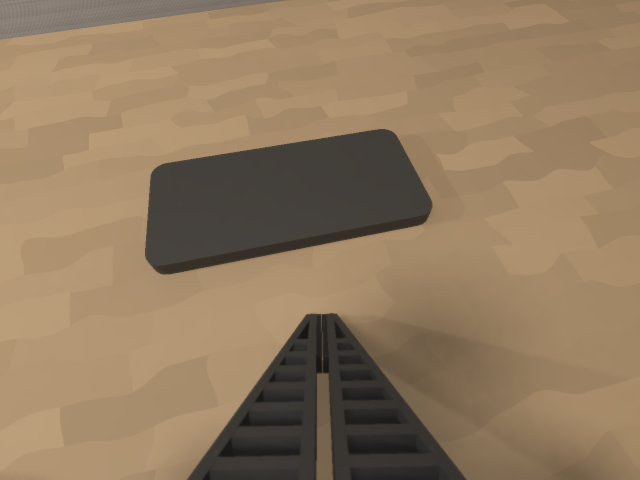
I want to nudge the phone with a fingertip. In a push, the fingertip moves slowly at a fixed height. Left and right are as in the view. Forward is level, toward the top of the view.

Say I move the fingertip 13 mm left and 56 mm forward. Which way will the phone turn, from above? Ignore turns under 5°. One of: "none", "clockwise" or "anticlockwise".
none

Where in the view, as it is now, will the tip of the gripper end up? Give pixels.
(295, 211)

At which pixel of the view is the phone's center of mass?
(287, 192)

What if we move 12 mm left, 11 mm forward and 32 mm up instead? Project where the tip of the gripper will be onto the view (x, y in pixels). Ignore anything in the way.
(285, 257)

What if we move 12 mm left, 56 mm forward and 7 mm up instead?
(295, 202)

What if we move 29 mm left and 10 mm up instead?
(244, 311)

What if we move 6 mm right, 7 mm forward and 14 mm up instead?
(338, 290)
